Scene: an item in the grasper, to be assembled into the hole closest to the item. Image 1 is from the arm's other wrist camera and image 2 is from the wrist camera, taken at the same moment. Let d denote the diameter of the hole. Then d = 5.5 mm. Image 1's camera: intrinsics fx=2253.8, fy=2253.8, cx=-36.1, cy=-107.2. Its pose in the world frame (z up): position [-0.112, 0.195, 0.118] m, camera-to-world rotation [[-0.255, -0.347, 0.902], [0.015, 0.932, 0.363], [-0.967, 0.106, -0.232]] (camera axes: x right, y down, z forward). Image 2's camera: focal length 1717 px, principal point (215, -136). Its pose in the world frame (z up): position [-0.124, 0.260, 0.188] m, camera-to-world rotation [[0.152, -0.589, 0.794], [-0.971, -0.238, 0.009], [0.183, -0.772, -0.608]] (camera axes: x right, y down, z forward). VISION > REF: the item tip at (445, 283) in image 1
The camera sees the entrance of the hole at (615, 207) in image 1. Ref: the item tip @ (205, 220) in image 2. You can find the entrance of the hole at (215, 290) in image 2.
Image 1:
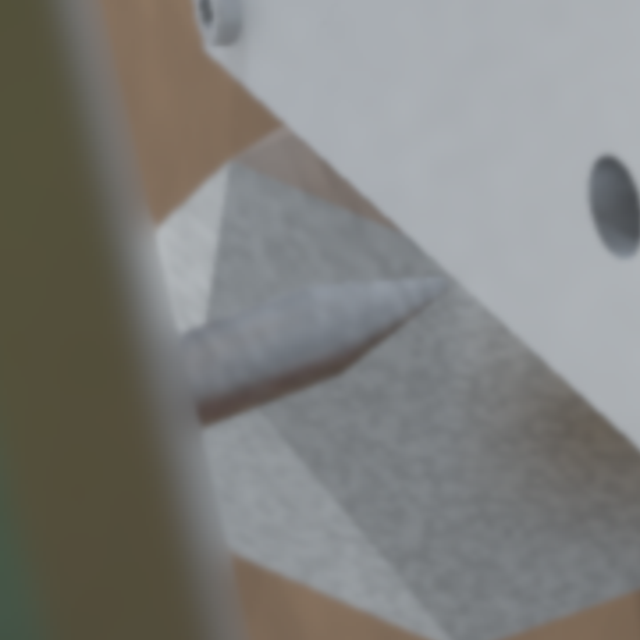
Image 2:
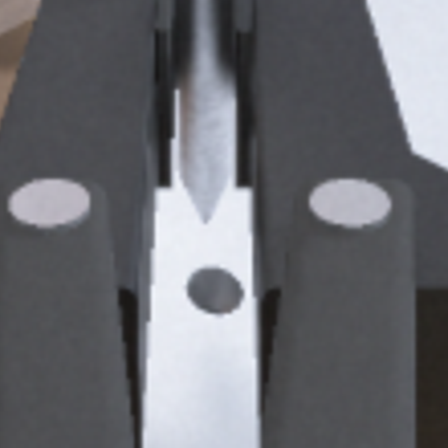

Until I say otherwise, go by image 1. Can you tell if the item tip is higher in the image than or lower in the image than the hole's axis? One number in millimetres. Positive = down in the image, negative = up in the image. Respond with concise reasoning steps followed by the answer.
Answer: Leading end at (445, 283), hole at (615, 207)
Gap along the axis ≈ 9.7 mm
Pushed straight in, it lands at (616, 256)
Its miss has a component of 49.0 px down in the image
Scale that way ≈ 19.76 px/mm
Offset = 49.0 / 19.76 = 2.5 mm
Answer: 2.5
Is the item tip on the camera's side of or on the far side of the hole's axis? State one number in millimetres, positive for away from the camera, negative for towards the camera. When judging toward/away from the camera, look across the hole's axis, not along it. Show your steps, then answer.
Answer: Image 1: leading end at (445, 283), hole at (615, 207)
Image 2: leading end at (205, 220), hole at (215, 290)
Let g be the gap along the axis, d the offset away from image 1's camera, and s the offset downward in image 1
s ≈ 2.5 mm
In image 1 it looks 9.0 mm out along the axis: 0.88 g + 0.47 d - 0.01 s = 9.0
In image 2 it looks -2.6 mm across the axis (right is positive): -0.61 d - 0.79 s = -2.6
Solving: g = 9.7 mm, d = 1.0 mm
Answer: 1.0
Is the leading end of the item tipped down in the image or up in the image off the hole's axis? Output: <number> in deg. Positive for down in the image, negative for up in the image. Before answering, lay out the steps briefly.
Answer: Leading end at (445, 283)
10 mm back along its center line: (268, 351)
If it were straight, that would be at (260, 313)
The difference has a component of 38.9 px down in the image
At about 20.58 px/mm, that's 38.9 / 20.58 = 1.9 mm
Its back end leans asin(1.9 / 10) = 11° that way, so its leading end points up in the image
Answer: -11
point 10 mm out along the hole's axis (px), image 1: (437, 234)
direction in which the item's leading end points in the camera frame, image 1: [0.93, -0.29, 0.24]
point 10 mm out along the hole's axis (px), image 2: (235, 221)
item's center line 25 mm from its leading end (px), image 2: (204, 28)
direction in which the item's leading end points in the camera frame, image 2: [0.00, 0.75, 0.66]
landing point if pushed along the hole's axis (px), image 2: (186, 288)
